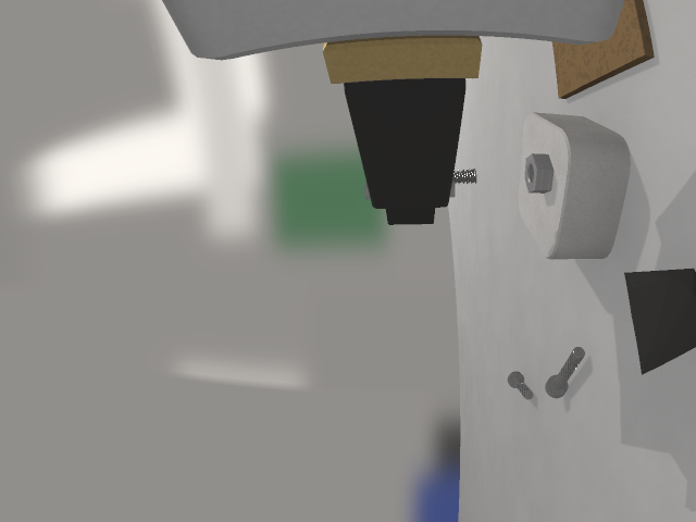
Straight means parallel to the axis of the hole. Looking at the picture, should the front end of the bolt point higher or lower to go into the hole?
lower

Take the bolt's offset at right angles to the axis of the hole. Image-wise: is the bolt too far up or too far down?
Too far down

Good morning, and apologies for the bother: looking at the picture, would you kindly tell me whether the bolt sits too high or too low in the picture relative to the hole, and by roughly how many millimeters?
Too low, by 1.2 mm

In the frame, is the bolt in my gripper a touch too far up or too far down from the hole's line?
down
